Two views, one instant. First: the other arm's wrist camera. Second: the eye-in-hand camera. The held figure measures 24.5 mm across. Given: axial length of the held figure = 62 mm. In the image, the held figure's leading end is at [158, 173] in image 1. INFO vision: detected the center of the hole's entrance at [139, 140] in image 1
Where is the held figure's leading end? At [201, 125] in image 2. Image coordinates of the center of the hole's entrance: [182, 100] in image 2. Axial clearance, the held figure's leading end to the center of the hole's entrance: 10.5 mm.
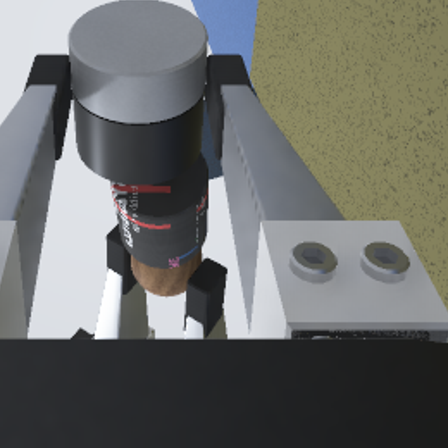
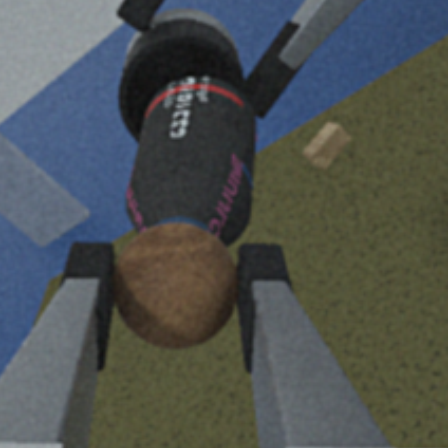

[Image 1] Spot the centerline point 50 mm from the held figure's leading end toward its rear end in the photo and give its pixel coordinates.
[166, 256]
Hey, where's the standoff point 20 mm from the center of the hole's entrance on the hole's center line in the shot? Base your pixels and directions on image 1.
[139, 199]
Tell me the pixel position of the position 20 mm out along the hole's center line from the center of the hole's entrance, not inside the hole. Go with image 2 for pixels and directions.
[182, 128]
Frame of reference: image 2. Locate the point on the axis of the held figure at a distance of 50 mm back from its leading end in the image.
[176, 281]
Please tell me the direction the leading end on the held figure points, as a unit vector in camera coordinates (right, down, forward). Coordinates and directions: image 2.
[0.13, -0.66, 0.74]
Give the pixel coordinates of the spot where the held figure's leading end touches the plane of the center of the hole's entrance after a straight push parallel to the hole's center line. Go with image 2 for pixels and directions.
[200, 110]
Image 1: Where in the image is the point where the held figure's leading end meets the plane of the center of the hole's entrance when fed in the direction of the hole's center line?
[159, 141]
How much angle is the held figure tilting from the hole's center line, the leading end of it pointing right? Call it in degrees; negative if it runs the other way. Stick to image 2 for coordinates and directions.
7
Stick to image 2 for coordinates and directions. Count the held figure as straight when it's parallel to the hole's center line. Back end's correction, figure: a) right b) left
a
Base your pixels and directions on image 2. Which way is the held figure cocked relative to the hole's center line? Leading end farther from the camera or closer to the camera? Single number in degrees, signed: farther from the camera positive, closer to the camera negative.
-14
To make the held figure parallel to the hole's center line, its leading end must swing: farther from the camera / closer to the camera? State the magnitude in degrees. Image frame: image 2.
farther, 14°
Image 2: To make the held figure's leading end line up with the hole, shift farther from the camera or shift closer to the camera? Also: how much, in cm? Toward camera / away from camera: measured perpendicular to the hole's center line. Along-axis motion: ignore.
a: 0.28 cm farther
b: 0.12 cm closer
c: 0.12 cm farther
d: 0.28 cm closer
d
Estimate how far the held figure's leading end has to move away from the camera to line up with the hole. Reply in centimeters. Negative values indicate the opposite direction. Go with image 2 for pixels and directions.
-0.28
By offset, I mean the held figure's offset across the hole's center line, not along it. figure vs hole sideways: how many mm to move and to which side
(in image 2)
3.9 mm, left
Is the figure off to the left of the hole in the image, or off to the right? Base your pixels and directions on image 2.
It's off to the right.
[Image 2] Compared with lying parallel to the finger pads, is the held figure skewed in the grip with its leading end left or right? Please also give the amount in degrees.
right, 6°
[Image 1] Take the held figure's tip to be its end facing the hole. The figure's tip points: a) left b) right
a
